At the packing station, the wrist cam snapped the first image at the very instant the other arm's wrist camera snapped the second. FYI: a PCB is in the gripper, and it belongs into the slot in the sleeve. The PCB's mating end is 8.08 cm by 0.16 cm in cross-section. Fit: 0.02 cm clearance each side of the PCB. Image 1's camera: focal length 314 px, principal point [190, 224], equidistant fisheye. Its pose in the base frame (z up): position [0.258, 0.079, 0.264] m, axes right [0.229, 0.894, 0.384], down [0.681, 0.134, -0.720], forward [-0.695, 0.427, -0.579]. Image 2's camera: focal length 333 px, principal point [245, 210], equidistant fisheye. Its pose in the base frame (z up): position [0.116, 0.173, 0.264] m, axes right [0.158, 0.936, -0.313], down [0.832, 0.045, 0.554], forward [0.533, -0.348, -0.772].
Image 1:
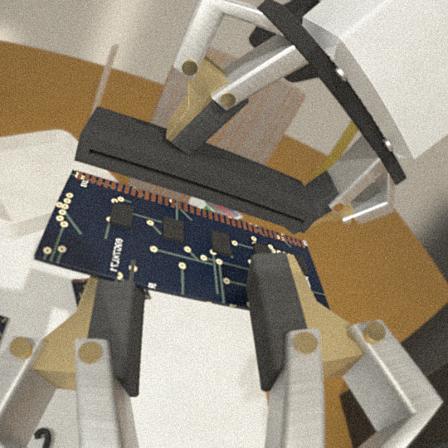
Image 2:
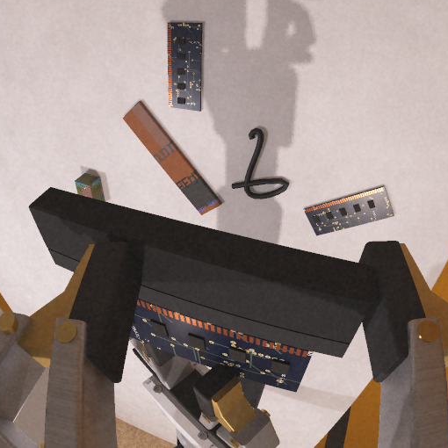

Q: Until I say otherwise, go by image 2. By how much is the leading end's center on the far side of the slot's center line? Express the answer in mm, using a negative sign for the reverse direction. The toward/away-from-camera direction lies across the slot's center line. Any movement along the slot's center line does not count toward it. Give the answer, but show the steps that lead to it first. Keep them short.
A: Image 2: leading end at [181, 311], slot at [182, 297]
Image 1: leading end at [201, 209], slot at [208, 188]
Let g be the gap along the axis, d the offset away from image 2's camera, and s the offset to the right in image 2
s ≈ -1.2 mm
In image 2 it looks 4.3 mm out along the axis: 0.6 g - 0.8 d - 0.01 s = 4.3
In image 1 it looks 6.1 mm out along the axis: 0.59 g + 0.33 d + 0.74 s = 6.1
Solving: g = 10.5 mm, d = 2.5 mm
=> 2.5

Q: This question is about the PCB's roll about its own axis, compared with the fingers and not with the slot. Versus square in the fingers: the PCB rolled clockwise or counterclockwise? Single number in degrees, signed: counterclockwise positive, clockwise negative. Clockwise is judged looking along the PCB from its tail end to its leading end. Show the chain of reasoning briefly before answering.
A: Across its leading end, its midline runs from [84, 275] to [307, 348]
Square in the fingers, that would run from [116, 247] to [280, 396]
So it's rolled about 25° clockwise
=> -25

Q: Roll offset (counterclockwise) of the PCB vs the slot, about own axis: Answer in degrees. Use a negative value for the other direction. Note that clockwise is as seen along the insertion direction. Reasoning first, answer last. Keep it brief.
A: Across its leading end, its midline runs from [84, 275] to [307, 348]
Matched to the slot, that would run from [84, 275] to [307, 348]
So it's rolled about 0°
=> 0
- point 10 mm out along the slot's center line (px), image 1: [210, 208]
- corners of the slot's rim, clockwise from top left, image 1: [94, 150], [302, 219], [299, 222], [92, 155]
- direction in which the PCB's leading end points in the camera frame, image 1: [-0.03, -0.67, 0.74]
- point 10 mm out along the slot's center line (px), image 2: [186, 317]
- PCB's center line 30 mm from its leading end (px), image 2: [192, 355]
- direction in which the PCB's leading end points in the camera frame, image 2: [0.02, -0.78, -0.63]
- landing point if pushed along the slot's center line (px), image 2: [176, 291]
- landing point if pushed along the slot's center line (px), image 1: [199, 189]
